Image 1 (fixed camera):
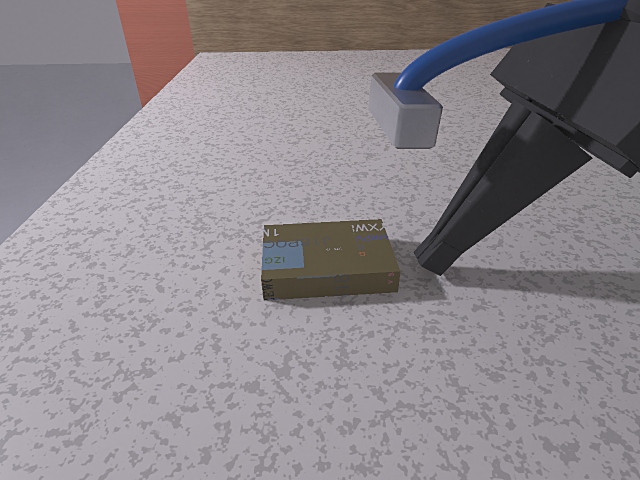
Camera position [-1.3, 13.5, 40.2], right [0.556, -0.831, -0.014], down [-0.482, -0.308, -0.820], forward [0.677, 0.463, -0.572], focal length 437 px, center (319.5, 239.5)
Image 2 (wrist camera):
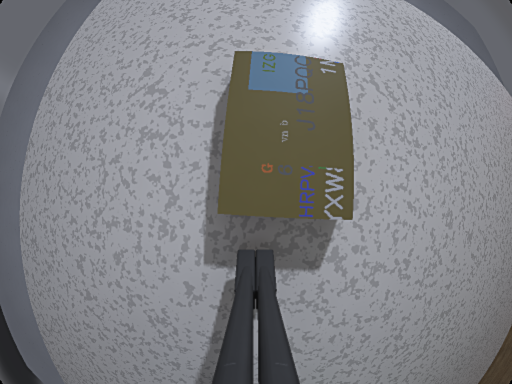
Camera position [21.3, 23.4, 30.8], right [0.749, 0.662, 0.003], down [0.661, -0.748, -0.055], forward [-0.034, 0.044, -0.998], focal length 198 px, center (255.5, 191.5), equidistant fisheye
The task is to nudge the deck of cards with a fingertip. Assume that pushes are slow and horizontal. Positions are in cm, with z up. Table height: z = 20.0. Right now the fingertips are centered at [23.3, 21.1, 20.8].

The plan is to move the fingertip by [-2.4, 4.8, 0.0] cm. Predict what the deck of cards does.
It slides along with almost no turn.

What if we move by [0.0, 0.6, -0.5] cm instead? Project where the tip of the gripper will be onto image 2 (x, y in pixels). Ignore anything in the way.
[262, 251]

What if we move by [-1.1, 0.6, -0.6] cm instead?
[247, 237]
